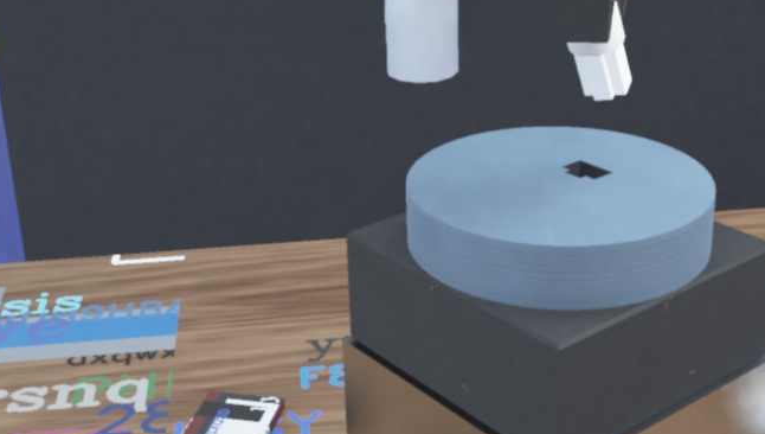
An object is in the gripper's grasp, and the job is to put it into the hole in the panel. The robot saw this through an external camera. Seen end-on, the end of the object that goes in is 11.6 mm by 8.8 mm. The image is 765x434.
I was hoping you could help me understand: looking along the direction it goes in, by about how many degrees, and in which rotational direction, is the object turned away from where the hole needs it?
27° counterclockwise

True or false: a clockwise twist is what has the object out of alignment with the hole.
False

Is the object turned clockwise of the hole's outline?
No.

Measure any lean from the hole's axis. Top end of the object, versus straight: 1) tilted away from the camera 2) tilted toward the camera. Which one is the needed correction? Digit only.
1

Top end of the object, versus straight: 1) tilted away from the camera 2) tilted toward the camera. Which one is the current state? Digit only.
2

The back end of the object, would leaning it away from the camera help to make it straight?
Yes

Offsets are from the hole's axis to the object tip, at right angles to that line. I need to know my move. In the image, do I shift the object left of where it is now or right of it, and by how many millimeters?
Left of it, 5 mm

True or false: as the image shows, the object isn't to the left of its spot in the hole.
True

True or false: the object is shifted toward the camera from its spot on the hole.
False

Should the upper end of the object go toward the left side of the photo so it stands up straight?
No

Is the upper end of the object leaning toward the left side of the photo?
Yes

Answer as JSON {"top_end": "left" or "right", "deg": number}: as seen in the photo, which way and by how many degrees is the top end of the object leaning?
{"top_end": "left", "deg": 14}
